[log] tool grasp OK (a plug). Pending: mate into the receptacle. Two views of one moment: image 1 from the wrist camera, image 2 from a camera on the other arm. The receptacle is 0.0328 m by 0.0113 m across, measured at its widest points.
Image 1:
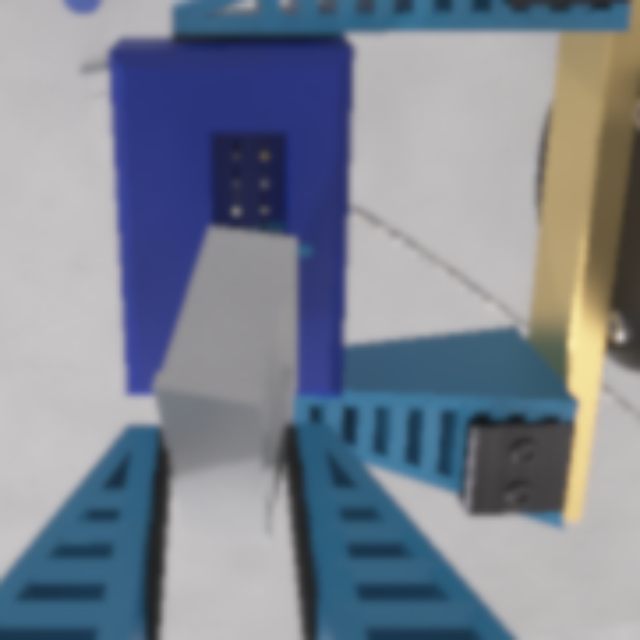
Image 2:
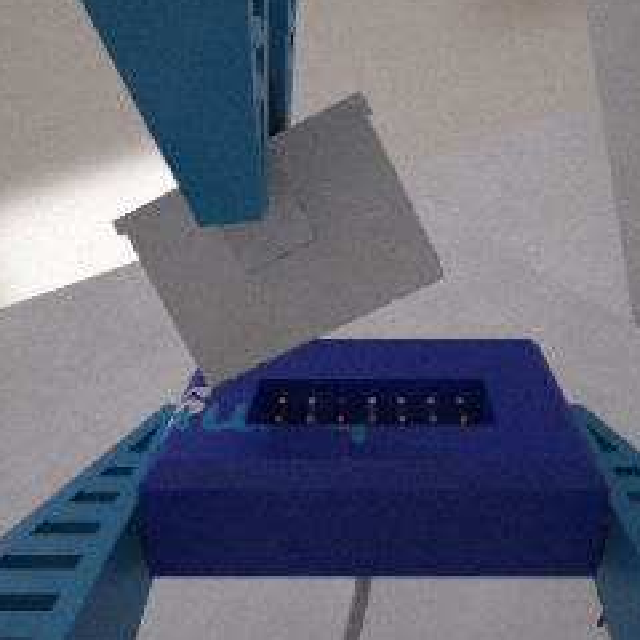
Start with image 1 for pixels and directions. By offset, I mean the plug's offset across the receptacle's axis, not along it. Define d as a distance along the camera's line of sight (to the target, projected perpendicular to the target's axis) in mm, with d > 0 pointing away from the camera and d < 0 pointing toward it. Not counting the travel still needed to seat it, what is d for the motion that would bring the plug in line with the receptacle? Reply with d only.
-5
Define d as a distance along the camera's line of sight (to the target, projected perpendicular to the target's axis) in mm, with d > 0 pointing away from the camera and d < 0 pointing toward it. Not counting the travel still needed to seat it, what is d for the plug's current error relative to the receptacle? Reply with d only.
5
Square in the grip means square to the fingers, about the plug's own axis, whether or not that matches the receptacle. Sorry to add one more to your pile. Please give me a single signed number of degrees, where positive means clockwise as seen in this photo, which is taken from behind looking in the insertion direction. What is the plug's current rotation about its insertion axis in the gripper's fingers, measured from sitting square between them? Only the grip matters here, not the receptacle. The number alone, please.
-3
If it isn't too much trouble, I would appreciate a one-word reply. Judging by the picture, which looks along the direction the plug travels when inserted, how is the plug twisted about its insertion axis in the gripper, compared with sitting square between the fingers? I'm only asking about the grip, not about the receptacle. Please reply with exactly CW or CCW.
CCW
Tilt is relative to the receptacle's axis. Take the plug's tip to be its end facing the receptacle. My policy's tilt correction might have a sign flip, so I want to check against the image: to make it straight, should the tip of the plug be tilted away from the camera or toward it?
The tip should be tilted away from the camera.
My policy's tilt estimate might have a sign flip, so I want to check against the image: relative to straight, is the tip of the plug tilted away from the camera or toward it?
The tip is tilted toward the camera.
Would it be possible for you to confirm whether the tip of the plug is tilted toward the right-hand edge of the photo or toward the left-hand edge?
It is tilted toward the right-hand edge.
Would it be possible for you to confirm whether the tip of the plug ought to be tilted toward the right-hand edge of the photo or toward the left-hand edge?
It ought to be tilted toward the left-hand edge.
